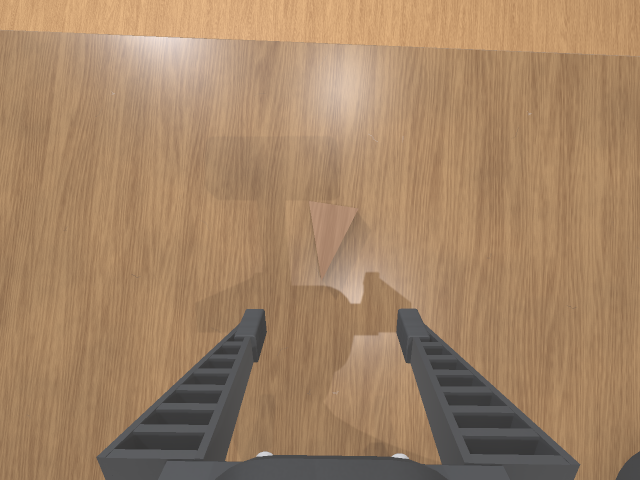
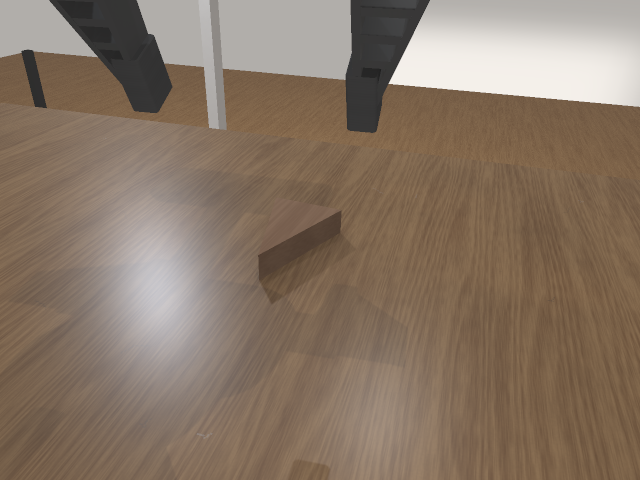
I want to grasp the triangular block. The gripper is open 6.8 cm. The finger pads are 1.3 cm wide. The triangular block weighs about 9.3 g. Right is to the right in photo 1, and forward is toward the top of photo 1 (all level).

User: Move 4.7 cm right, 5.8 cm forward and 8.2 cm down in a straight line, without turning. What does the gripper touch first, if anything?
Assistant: The triangular block
